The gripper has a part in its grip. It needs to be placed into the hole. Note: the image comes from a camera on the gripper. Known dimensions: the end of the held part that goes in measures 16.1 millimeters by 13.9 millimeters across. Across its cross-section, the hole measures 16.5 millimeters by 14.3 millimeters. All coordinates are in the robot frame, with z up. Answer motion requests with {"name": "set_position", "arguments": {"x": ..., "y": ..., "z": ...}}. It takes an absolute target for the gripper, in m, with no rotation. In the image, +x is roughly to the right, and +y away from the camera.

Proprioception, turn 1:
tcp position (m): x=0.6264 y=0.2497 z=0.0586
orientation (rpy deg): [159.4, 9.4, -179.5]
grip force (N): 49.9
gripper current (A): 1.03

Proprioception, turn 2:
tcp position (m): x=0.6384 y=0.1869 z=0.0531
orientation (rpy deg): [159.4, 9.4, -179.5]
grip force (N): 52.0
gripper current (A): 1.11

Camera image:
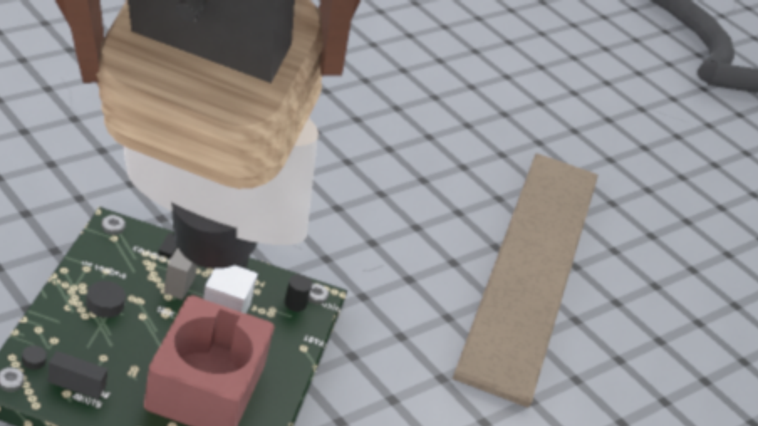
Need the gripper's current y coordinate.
0.1869 m
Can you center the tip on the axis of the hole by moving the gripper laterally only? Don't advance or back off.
{"name": "set_position", "arguments": {"x": 0.6418, "y": 0.1892, "z": 0.0531}}
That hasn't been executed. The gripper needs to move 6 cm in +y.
{"name": "set_position", "arguments": {"x": 0.6384, "y": 0.2469, "z": 0.0531}}
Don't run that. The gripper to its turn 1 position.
{"name": "set_position", "arguments": {"x": 0.6264, "y": 0.2497, "z": 0.0586}}
